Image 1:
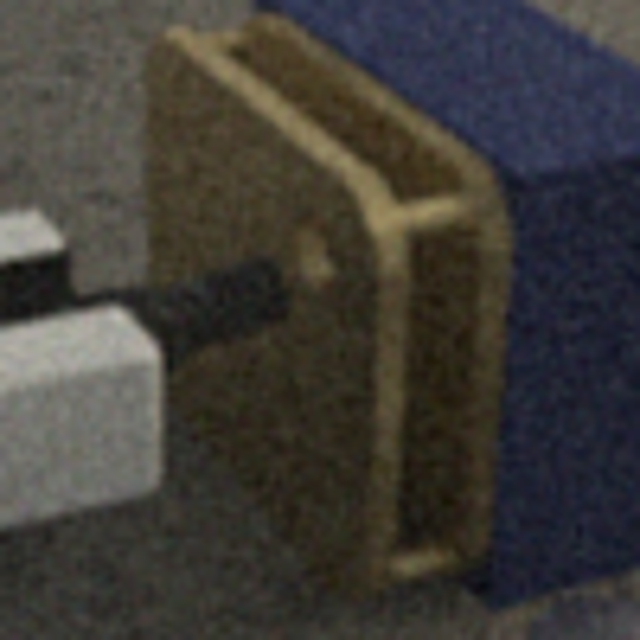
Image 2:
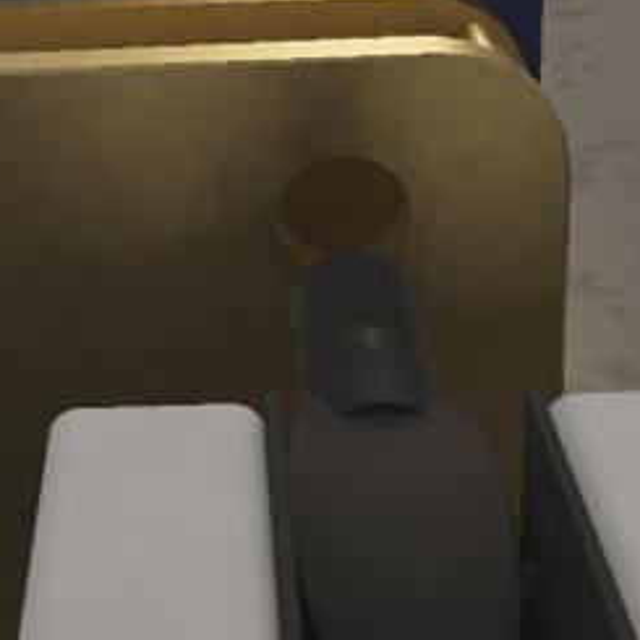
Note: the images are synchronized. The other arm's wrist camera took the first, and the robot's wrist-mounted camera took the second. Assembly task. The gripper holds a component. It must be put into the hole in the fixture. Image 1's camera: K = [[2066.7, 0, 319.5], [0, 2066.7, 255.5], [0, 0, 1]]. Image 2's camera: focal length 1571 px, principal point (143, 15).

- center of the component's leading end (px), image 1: (275, 286)
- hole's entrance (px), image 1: (314, 249)
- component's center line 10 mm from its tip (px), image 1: (208, 308)
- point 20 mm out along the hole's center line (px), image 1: (179, 276)
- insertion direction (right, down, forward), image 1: [0.89, -0.18, 0.42]
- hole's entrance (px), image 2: (344, 216)
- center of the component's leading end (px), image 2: (352, 297)
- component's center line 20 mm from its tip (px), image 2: (382, 471)
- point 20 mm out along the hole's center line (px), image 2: (370, 340)
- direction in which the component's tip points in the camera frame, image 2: [0.02, -0.44, 0.90]
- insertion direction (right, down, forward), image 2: [0.03, -0.32, 0.95]
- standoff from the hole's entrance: 5.8 mm
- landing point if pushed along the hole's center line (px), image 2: (345, 263)
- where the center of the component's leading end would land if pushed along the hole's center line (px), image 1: (313, 278)
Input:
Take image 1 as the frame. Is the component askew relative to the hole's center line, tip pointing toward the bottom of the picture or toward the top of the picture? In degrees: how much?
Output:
7° up
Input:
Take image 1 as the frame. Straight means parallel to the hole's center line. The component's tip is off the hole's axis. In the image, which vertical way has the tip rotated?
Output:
Up
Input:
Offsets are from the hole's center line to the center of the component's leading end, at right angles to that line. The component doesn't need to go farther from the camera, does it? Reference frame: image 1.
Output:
No, it doesn't.
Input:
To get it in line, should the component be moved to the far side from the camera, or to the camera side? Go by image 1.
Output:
To the camera side, 2.1 mm.
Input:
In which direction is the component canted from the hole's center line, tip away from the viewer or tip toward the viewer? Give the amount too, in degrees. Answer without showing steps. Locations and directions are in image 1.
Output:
3° toward
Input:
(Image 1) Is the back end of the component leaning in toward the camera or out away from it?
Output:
away
